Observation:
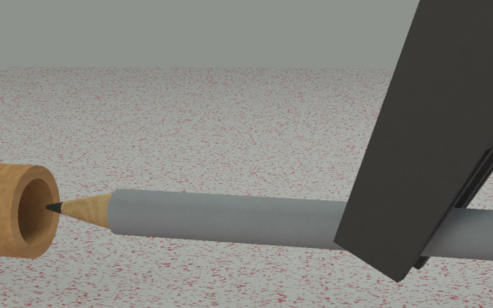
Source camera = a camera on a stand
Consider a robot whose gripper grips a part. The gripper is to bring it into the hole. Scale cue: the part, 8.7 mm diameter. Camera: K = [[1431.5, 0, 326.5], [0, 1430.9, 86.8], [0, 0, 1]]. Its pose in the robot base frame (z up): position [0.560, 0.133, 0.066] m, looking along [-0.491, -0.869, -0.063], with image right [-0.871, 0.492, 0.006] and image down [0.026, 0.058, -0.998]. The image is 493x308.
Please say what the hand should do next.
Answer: It's lined up and straight, so slide it straight in.
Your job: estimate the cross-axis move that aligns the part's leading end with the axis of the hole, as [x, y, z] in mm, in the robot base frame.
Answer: [-0.1, -0.1, -1.1]
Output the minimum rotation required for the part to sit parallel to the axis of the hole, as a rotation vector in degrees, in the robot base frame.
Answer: [0, 0, 0]
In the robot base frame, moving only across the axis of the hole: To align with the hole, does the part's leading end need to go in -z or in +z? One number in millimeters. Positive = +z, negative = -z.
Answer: -1.1
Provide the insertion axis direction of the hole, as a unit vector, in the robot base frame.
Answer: [0.65, -0.76, 0.00]
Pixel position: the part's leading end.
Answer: (46, 206)
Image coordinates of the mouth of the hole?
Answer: (36, 212)
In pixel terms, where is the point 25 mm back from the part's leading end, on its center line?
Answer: (164, 214)
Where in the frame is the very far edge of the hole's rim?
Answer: (53, 213)
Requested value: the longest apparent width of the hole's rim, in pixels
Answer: 67 px
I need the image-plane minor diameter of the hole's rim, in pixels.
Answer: 35 px
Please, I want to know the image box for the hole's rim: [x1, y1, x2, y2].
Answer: [17, 178, 53, 245]
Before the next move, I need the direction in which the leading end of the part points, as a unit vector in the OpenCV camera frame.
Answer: [-0.94, -0.03, 0.34]
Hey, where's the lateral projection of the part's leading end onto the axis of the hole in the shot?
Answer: (47, 212)
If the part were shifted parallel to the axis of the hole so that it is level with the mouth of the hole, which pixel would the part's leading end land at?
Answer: (35, 206)
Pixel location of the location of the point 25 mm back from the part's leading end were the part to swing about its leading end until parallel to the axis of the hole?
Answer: (164, 214)
